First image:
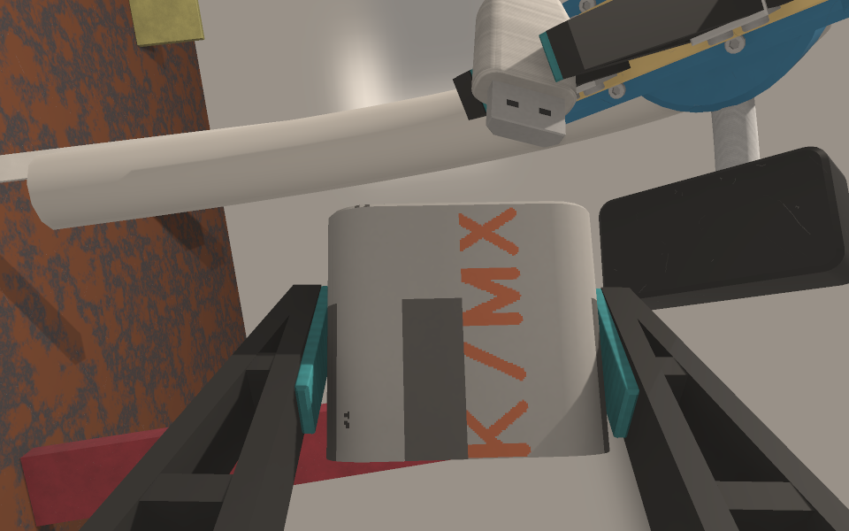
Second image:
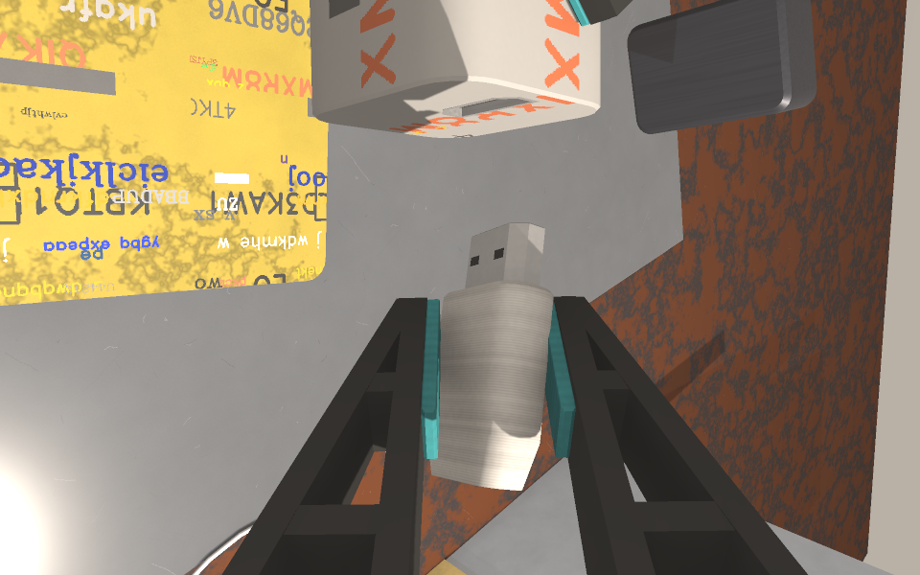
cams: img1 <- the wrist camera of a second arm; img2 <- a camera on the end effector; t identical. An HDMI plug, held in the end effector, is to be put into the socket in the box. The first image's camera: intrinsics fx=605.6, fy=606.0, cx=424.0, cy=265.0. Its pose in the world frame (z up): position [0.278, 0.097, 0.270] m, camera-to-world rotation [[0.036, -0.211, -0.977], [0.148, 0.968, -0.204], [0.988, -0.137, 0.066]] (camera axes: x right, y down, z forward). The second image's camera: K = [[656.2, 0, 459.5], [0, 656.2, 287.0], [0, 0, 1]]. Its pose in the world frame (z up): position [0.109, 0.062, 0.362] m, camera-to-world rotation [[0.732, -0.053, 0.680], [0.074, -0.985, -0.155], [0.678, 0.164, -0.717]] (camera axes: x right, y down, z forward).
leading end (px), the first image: (523, 134)
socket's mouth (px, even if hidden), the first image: (499, 235)
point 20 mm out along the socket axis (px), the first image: (493, 124)
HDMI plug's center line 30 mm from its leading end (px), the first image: (524, 20)
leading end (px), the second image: (502, 232)
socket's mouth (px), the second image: (483, 106)
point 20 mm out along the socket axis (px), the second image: (484, 239)
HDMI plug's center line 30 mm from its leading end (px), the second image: (478, 444)
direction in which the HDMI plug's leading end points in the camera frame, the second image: [0.12, -0.97, 0.22]
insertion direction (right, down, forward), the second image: [-0.01, -1.00, -0.07]
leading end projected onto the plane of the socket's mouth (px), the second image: (501, 98)
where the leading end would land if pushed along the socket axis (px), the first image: (530, 238)

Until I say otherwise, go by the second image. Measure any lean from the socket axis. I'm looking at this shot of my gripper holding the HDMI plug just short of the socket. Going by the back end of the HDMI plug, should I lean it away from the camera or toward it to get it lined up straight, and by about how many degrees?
Away from the camera, 17°

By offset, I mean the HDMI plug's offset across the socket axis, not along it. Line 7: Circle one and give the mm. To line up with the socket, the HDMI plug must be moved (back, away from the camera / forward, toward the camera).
Back, away from the camera, 5.4 mm

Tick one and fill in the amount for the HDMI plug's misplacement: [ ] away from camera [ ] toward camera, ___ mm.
Toward camera, 5.4 mm

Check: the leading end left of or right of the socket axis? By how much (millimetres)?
right, 2.7 mm

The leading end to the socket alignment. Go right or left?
left

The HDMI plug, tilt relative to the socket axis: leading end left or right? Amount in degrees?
right, 7°

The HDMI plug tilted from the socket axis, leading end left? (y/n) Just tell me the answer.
no

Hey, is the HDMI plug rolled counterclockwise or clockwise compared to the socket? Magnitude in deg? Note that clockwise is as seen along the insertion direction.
counterclockwise, 13°

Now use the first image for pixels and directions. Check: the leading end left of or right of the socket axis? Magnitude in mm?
right, 5.2 mm

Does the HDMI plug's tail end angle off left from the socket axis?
no

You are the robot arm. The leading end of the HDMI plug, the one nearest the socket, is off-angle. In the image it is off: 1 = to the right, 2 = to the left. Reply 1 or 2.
2
